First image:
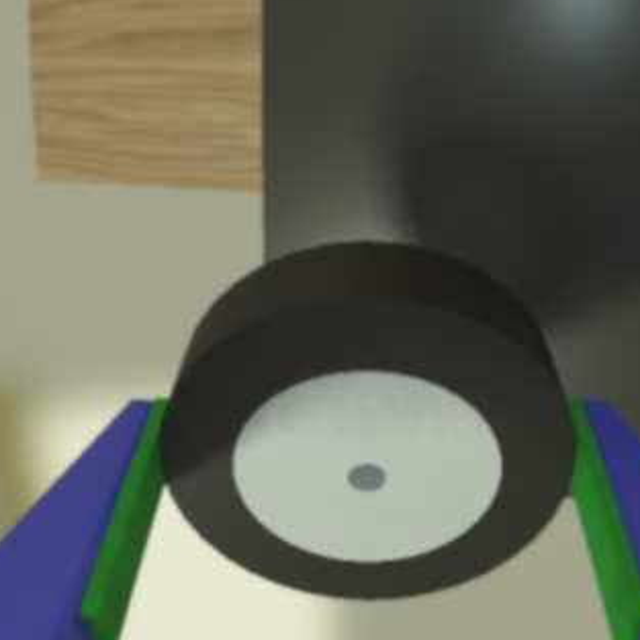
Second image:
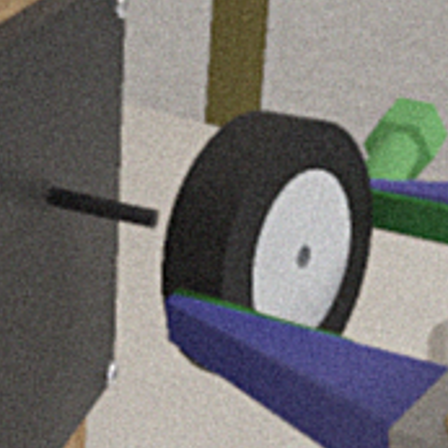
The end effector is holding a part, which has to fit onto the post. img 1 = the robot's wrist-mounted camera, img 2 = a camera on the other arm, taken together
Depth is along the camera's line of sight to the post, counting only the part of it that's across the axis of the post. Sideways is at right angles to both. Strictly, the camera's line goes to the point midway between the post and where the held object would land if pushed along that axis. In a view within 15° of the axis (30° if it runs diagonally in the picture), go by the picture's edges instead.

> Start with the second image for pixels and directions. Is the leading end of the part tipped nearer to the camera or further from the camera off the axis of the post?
further
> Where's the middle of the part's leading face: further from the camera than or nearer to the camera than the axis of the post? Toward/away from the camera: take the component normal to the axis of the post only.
further
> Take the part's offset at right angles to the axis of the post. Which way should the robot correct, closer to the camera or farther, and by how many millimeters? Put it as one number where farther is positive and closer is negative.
-3.6 mm
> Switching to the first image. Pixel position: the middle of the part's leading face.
[368, 405]
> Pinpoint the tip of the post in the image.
[419, 370]
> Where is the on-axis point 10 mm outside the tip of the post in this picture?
[401, 403]
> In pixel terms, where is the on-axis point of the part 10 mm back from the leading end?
[367, 459]
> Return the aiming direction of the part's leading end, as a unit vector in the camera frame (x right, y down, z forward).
[0.00, -0.42, 0.91]
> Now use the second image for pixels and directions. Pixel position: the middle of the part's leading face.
[241, 241]
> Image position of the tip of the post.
[155, 219]
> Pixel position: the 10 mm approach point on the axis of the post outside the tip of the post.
[207, 231]
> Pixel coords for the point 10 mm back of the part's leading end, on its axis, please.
[288, 253]
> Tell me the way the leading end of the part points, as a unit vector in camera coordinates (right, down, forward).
[-0.76, -0.15, 0.64]
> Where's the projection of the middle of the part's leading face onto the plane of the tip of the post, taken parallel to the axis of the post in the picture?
[161, 223]
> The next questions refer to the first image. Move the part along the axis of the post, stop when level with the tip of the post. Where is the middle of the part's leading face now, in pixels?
[401, 353]
